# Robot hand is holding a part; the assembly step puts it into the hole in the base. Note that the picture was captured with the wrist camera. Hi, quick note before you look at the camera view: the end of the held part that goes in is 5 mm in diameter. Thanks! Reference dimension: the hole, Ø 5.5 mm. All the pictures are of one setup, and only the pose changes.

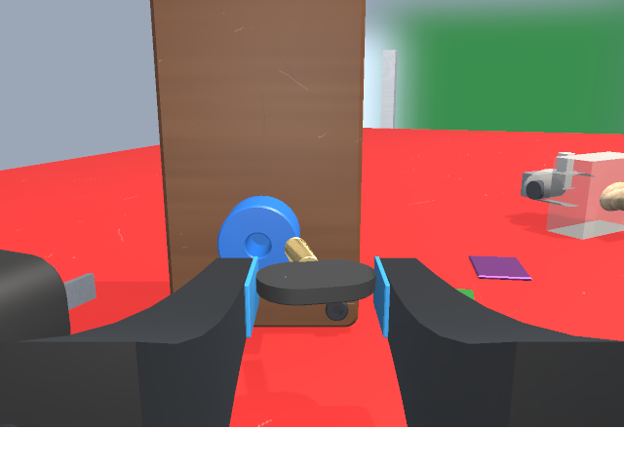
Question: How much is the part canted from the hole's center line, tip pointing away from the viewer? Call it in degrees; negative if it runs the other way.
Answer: 3

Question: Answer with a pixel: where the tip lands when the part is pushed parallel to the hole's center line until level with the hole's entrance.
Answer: [295, 244]

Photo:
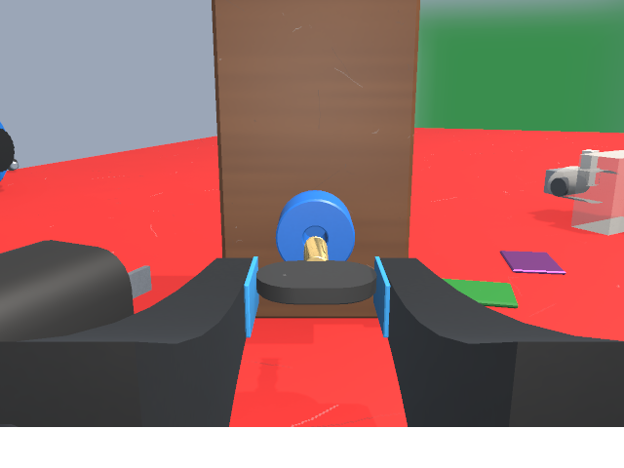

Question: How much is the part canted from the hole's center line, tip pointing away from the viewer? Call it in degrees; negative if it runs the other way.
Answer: 0

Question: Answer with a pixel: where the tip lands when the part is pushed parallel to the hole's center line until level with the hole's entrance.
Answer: [315, 238]

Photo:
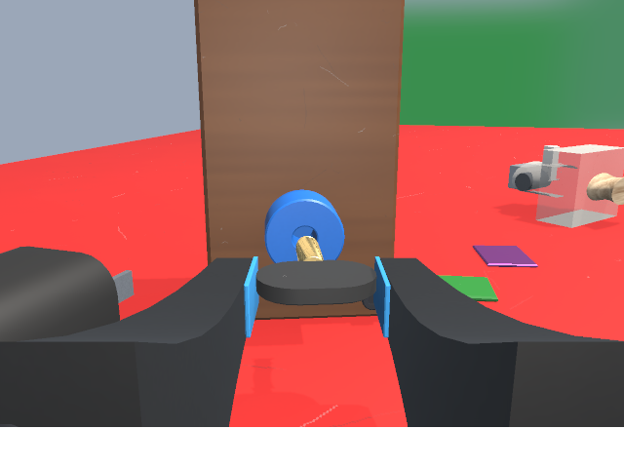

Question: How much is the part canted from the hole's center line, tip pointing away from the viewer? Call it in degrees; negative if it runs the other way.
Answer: 0

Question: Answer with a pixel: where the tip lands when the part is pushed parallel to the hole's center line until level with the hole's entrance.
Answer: [305, 239]

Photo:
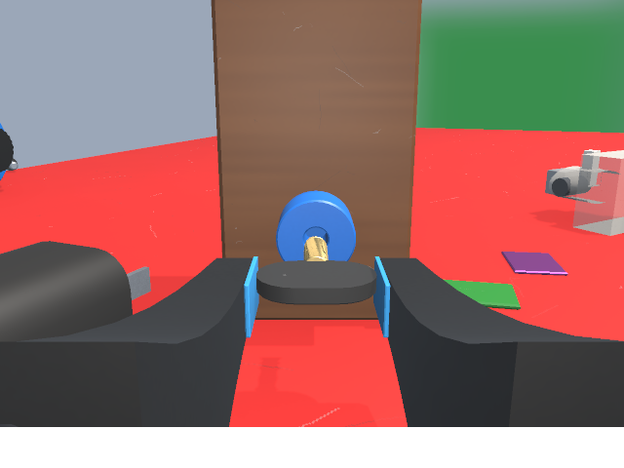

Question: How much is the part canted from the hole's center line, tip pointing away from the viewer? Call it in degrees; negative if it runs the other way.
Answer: 0

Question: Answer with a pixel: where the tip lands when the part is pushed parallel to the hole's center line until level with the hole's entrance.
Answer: [315, 240]

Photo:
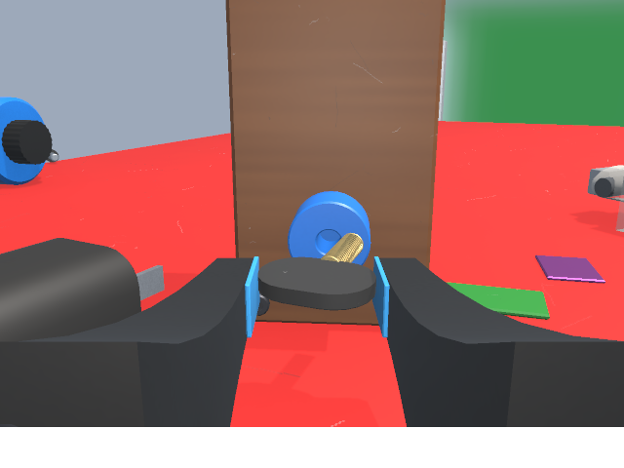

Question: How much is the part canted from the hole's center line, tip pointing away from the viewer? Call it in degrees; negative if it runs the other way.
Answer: -4

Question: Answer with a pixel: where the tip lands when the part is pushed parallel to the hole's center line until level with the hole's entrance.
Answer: [352, 241]

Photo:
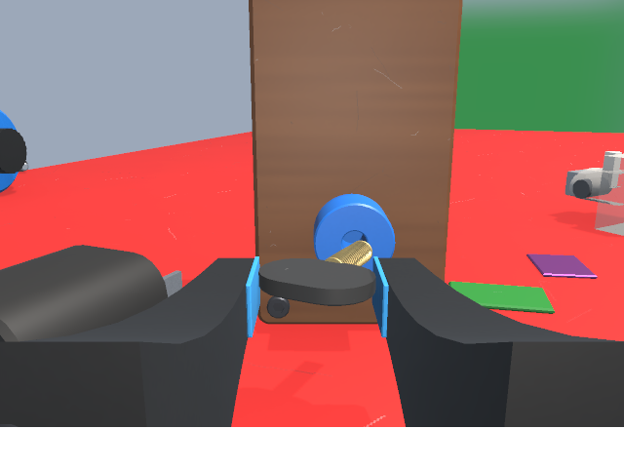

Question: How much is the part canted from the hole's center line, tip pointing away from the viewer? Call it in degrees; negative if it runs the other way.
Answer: 9

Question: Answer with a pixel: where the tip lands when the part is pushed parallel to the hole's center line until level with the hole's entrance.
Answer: [359, 244]
